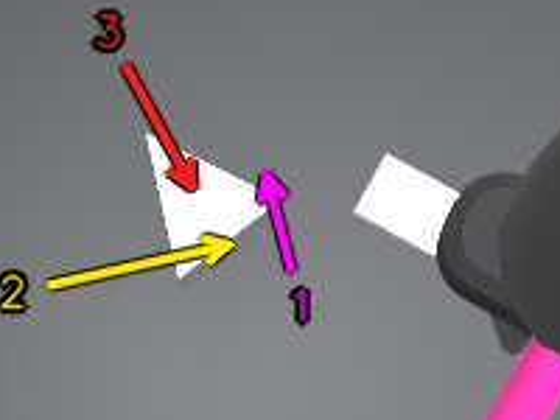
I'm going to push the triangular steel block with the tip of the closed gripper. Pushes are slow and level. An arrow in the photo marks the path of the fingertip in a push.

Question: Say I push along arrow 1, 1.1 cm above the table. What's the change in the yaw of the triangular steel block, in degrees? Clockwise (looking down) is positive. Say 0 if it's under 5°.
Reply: -48
